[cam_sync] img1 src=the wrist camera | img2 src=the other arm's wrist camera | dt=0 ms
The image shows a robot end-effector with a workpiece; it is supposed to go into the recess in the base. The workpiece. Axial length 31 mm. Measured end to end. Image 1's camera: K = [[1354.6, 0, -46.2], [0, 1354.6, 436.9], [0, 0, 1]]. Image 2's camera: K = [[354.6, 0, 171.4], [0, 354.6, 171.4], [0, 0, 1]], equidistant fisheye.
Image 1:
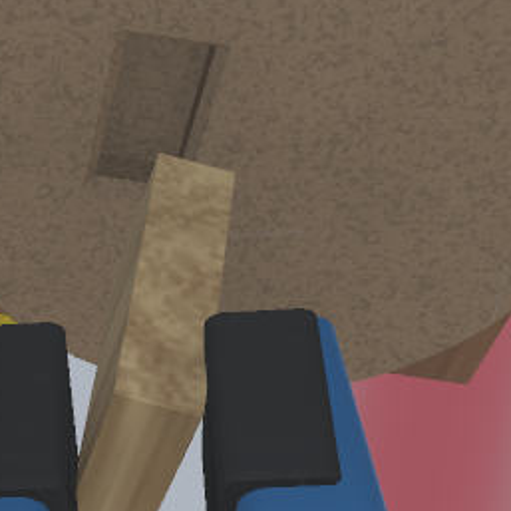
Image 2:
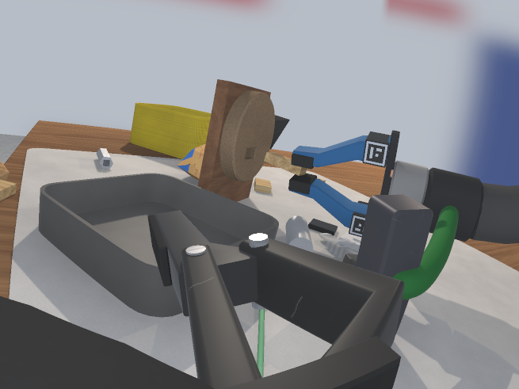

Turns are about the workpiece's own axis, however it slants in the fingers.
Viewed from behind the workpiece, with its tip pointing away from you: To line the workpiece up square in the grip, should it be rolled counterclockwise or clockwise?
Counterclockwise
